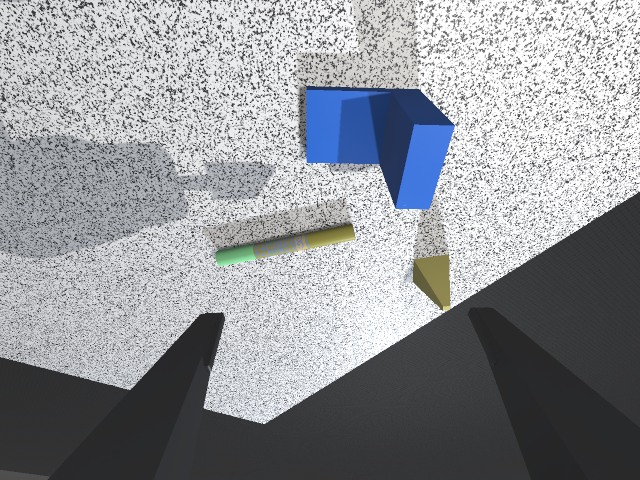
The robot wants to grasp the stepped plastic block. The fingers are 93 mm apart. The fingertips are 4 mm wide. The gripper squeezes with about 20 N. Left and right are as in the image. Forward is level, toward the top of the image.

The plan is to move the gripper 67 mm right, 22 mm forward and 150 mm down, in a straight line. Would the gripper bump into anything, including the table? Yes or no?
No

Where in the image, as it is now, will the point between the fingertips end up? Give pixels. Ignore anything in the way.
[424, 119]

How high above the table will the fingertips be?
19 mm
